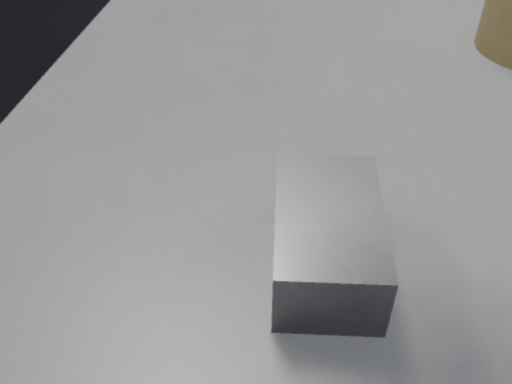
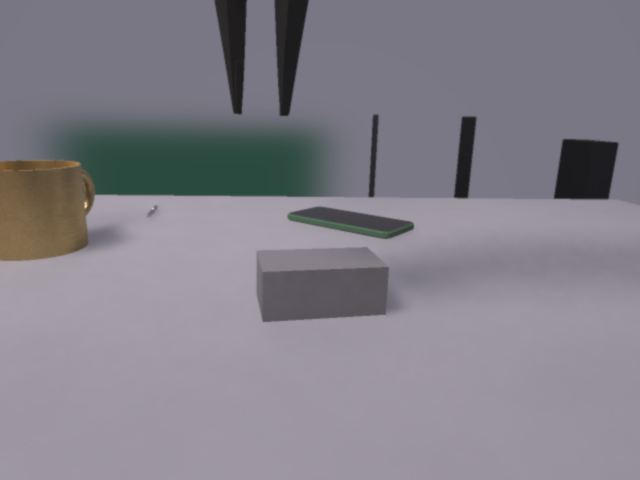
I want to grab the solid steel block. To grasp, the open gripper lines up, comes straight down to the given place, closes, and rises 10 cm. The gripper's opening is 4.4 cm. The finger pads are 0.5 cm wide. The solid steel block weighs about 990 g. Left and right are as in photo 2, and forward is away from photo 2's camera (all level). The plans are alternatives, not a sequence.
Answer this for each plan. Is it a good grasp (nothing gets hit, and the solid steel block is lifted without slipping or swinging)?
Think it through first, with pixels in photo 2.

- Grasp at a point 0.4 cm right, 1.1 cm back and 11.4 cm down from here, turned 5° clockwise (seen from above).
Open fingertips: (247, 287) and (283, 308)
Their height above the table: 1.1 cm
Way in: clear.
The fingers overlap it by 2.2 cm from their tips.
They meet a corner or a slope.
That's too steep for friction to hold.
Answer: No

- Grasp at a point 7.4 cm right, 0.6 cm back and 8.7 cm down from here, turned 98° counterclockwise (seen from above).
Open fingertips: (353, 265) and (391, 251)
Their height above the table: 3.8 cm
Way in: clear.
Between the pads: nothing. They close 0.5 cm short of it.
Answer: No
